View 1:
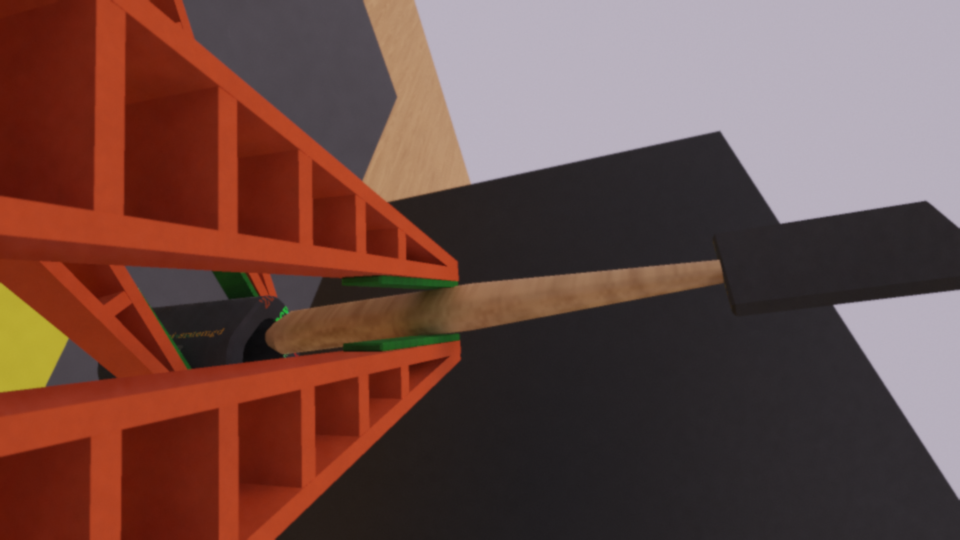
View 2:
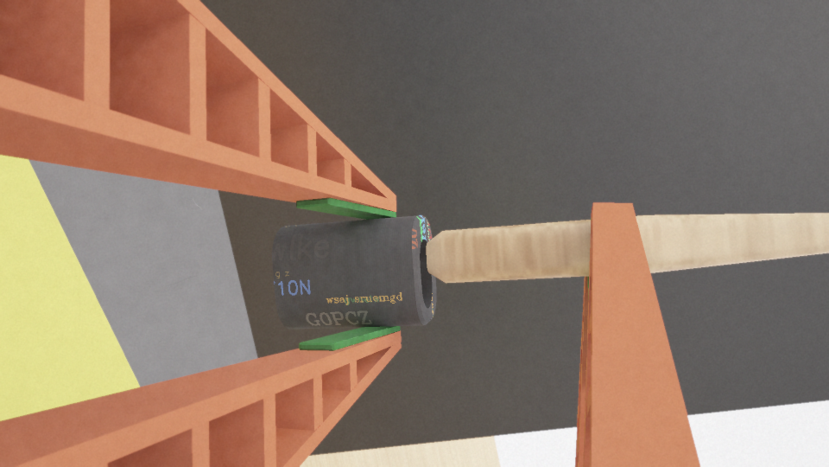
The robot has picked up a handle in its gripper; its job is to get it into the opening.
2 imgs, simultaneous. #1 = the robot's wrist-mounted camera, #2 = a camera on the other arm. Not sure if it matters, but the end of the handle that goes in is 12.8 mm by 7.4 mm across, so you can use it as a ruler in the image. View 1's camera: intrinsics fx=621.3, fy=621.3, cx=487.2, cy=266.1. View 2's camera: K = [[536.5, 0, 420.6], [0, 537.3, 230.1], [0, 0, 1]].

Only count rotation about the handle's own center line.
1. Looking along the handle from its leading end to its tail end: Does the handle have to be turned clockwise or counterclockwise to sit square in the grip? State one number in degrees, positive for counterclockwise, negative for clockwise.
30
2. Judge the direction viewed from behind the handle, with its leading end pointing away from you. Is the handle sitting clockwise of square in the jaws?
No
